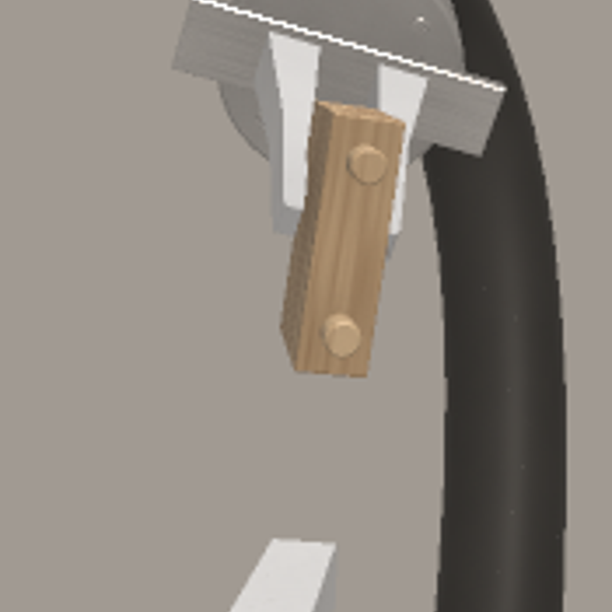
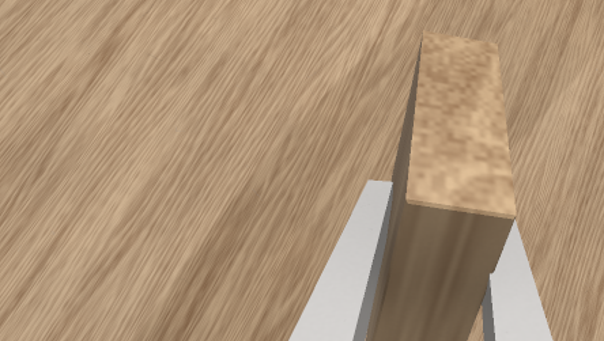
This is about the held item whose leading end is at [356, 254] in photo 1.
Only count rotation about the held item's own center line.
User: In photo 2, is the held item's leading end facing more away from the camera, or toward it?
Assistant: Away

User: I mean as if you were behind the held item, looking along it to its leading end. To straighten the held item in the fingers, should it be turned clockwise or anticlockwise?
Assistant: Anticlockwise

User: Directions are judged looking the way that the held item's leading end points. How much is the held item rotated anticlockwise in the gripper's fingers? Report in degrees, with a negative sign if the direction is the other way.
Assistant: -8

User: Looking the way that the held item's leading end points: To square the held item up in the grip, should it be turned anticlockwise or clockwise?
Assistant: Anticlockwise

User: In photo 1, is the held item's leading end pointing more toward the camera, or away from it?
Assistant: Toward

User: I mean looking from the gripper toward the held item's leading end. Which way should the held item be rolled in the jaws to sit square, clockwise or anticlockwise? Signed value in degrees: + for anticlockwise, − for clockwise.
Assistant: +8
